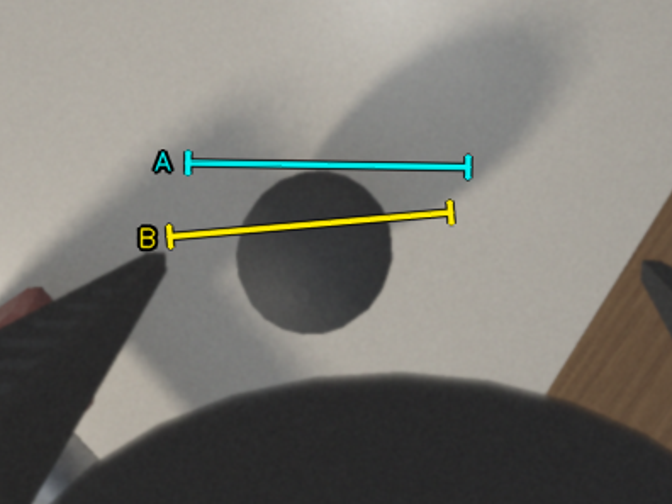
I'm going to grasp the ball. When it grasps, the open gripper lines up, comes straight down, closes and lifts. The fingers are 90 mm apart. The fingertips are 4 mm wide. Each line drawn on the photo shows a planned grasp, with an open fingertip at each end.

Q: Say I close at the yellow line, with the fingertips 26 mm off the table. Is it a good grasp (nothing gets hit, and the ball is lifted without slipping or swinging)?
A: Yes
